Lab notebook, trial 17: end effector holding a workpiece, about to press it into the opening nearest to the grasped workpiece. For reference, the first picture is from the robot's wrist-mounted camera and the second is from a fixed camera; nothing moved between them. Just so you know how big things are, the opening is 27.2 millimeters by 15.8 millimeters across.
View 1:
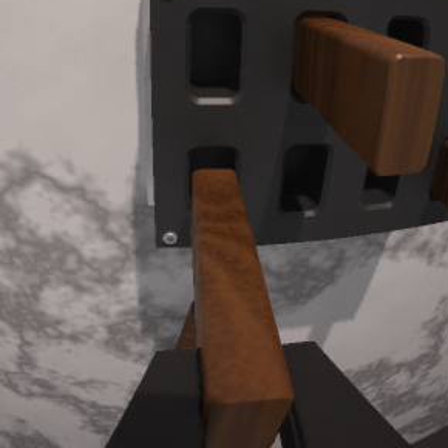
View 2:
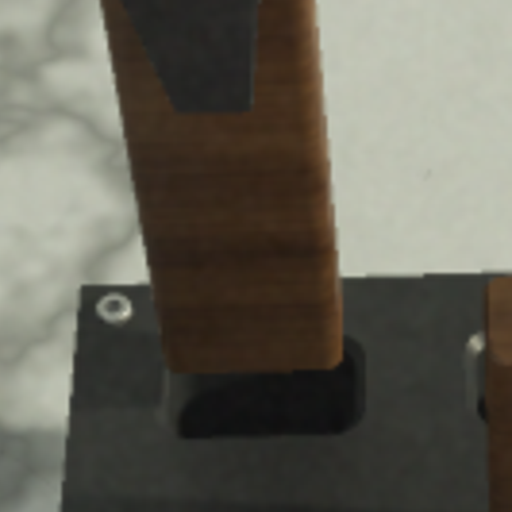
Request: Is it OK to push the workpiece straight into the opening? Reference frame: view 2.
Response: Yes. It's lined up and straight, so push it straight in.
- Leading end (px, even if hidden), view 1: [212, 202]
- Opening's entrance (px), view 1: [212, 185]
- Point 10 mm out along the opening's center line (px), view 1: [214, 201]
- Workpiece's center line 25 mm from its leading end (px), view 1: [219, 252]
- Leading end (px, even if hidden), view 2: [254, 336]
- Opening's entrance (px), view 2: [261, 385]
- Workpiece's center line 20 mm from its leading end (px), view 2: [242, 243]
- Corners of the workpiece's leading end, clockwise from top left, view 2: [172, 304], [338, 299], [338, 368], [167, 373]
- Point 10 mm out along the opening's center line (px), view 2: [254, 343]
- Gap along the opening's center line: 11 mm
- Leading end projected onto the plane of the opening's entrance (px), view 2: [260, 381]
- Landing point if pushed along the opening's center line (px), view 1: [210, 186]
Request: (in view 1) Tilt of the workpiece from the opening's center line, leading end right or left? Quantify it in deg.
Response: 0 degrees
